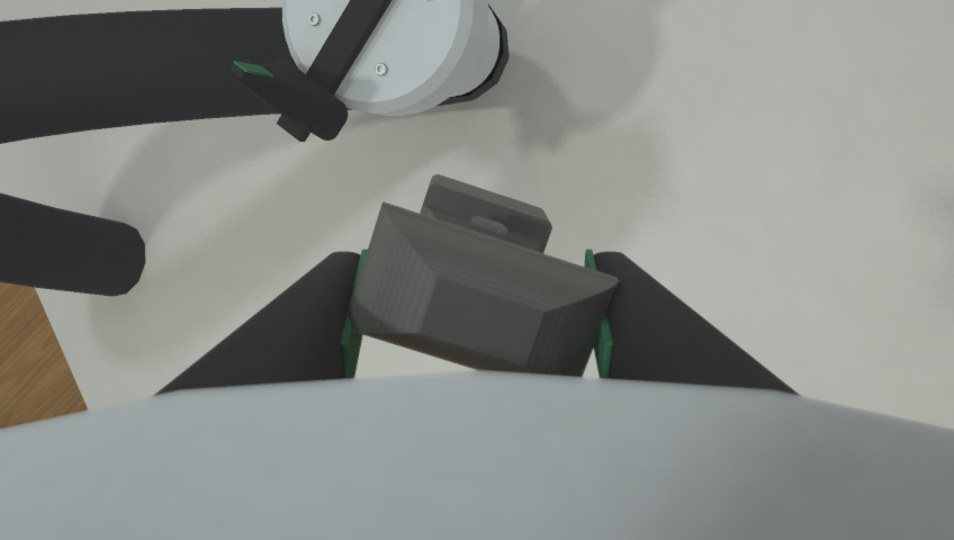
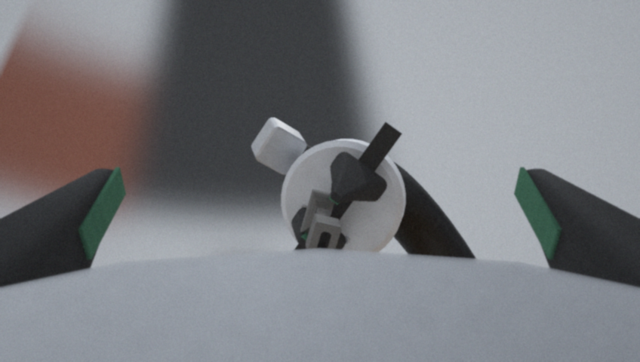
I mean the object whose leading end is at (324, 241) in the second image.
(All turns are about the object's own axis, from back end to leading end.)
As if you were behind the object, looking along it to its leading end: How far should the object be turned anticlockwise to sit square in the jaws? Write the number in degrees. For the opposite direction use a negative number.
18
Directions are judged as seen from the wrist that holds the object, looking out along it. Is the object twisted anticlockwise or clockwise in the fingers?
Clockwise
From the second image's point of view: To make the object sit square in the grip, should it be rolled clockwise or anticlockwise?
Clockwise
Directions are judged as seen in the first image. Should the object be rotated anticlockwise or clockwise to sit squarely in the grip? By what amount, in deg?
18° anticlockwise
